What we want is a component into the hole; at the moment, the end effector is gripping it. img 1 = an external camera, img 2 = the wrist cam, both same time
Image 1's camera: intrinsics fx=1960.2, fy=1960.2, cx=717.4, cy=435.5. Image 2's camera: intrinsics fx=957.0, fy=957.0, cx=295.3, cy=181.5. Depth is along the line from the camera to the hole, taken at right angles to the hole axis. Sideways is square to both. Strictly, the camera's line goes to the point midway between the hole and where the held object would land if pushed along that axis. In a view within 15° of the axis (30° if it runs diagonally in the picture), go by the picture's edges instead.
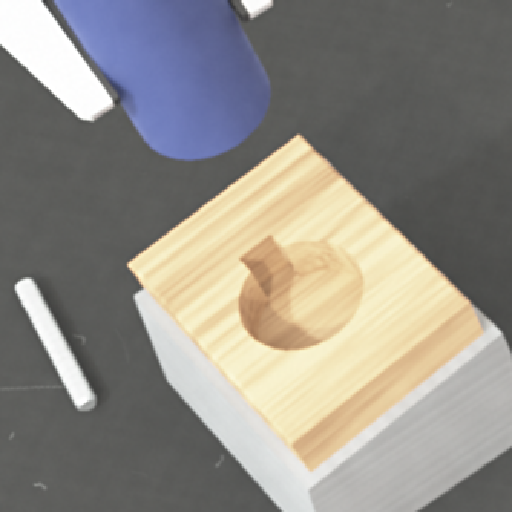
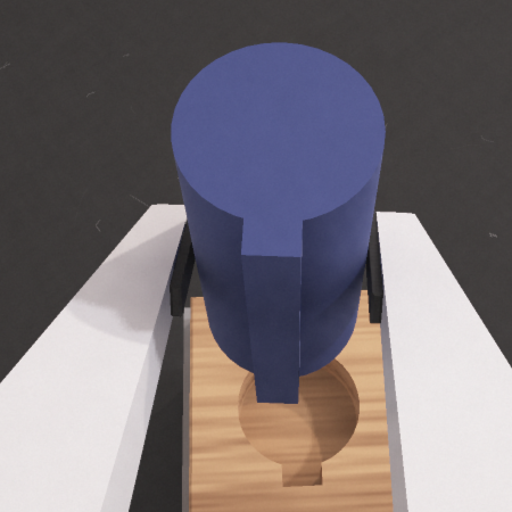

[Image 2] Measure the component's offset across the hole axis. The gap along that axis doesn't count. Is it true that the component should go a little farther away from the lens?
Yes
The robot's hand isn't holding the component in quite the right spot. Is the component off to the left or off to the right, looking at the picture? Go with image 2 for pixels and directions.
It's off to the left.
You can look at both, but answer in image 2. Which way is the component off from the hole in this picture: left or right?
left
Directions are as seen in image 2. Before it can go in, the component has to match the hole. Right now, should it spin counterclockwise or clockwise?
counterclockwise
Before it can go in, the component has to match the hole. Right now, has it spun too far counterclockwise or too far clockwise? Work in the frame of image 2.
clockwise
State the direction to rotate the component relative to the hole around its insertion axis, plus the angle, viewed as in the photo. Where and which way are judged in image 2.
counterclockwise, 5°
